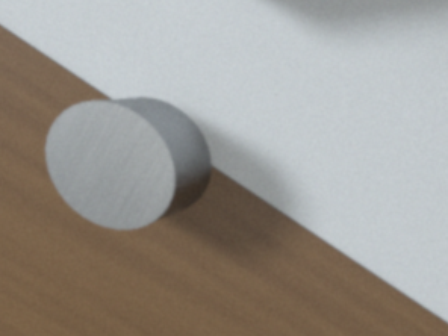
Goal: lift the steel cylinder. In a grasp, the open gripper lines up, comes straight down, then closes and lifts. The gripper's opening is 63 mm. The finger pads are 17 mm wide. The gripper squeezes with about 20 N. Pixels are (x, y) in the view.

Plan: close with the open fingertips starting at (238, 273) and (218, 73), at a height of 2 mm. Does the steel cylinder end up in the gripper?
No.
